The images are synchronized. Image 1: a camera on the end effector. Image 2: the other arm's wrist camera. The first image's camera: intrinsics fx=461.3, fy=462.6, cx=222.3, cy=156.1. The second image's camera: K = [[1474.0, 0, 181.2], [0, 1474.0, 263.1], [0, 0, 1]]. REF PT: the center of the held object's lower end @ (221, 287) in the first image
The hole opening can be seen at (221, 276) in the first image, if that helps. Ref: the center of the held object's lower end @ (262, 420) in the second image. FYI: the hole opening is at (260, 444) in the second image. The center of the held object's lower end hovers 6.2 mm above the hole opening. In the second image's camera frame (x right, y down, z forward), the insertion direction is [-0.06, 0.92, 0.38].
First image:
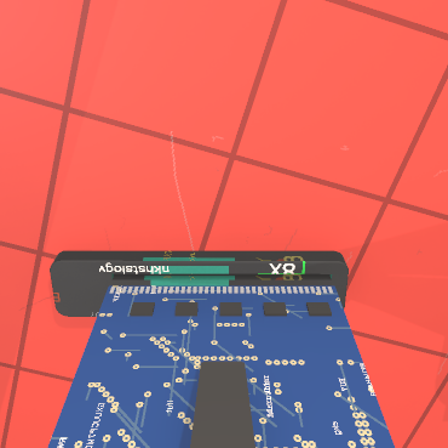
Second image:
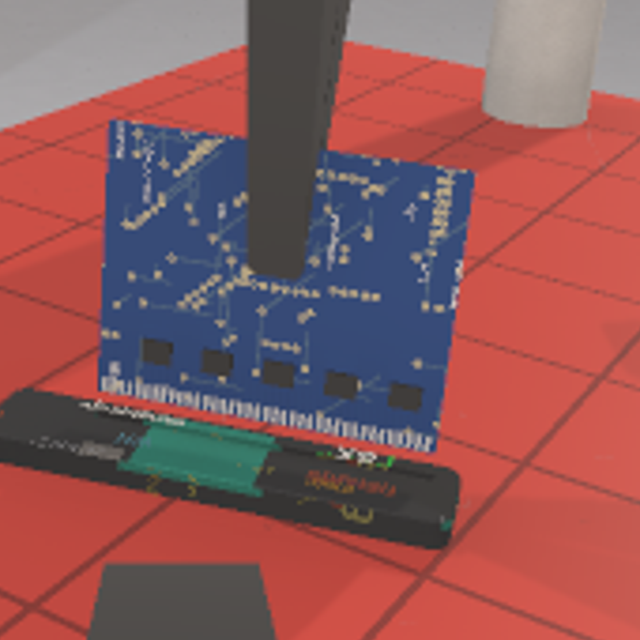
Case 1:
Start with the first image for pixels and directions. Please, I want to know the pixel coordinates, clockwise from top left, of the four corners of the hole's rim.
(114, 273), (329, 274), (329, 279), (114, 279)
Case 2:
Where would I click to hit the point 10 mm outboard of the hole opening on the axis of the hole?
(221, 294)
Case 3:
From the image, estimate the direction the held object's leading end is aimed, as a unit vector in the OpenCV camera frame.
[0.00, -0.35, 0.94]
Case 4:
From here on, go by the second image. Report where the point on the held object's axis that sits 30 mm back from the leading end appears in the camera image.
(273, 298)
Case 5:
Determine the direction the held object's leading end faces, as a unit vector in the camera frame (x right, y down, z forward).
[-0.06, 0.92, 0.38]
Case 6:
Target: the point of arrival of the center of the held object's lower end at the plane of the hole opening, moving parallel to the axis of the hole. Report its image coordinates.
(260, 444)
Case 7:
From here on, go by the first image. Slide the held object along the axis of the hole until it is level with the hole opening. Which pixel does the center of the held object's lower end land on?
(221, 276)
